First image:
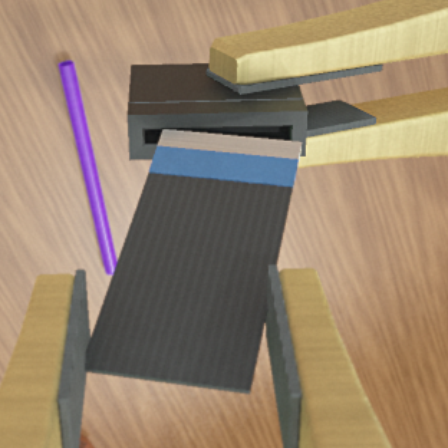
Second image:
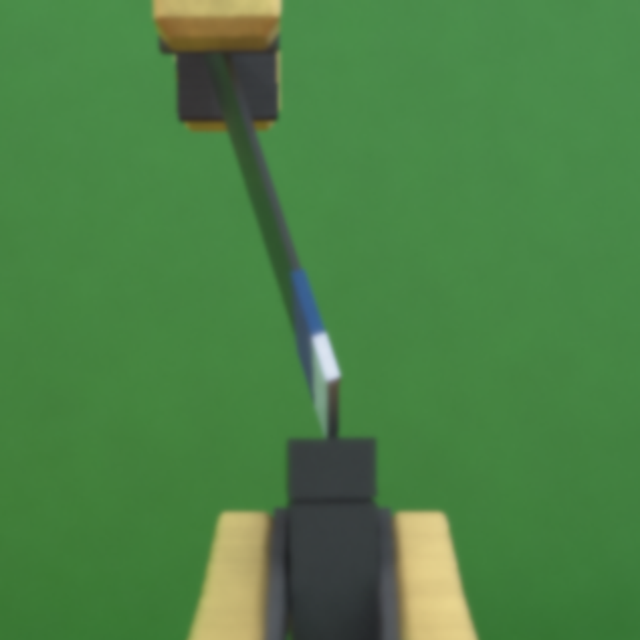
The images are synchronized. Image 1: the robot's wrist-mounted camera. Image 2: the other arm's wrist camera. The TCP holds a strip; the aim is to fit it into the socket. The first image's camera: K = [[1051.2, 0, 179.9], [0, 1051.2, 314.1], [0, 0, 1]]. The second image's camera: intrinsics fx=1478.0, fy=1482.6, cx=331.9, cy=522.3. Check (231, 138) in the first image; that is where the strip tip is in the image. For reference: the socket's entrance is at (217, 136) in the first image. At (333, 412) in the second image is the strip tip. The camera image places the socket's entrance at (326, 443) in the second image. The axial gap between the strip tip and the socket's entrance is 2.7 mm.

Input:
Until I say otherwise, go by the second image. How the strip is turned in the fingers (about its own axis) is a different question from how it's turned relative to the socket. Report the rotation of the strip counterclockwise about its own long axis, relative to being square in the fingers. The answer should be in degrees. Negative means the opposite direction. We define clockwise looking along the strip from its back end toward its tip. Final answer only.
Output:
+2
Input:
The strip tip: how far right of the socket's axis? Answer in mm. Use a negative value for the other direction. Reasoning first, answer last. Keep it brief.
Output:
Tip at (333, 412), socket at (326, 443)
Gap along the axis ≈ 2.7 mm
Pushed straight in, it lands at (333, 442)
Its miss has a component of 7.5 px right
Scale that way ≈ 10.92 px/mm
Offset = 7.5 / 10.92 = 0.7 mm
So: +0.7
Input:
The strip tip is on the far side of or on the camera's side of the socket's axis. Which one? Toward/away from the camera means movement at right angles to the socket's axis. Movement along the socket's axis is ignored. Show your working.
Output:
The second image: tip at (333, 412), socket at (326, 443)
The first image: tip at (231, 138), socket at (217, 136)
Let g be the gap along the axis, d the offset away from the second image's camera, and s the offset to the right in the second image
s ≈ 0.7 mm
In the second image it looks 2.7 mm out along the axis: 1.0 g - 0.03 d = 2.7
In the first image it looks 2.1 mm across the axis (right is positive): -0.99 d + 0.15 s = 2.1
Solving: g = 2.6 mm, d = -2.0 mm
So: camera's side
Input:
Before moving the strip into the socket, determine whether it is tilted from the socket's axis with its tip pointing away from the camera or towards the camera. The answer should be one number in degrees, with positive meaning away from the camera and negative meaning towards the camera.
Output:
-13
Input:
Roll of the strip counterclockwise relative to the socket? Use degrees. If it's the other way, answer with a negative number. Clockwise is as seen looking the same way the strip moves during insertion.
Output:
0
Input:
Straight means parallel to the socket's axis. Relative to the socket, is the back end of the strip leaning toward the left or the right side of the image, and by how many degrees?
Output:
Toward the left side, 16 degrees
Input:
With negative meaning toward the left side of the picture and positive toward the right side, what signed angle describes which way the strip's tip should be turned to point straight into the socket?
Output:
-16°
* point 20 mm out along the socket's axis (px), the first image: (224, 191)
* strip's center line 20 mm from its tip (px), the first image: (206, 228)
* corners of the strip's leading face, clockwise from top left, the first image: (163, 129), (302, 142), (301, 148), (163, 135)
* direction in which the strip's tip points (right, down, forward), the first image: [0.21, -0.73, 0.65]
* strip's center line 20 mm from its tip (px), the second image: (268, 215)
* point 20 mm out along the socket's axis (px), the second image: (321, 224)
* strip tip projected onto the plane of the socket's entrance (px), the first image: (230, 131)
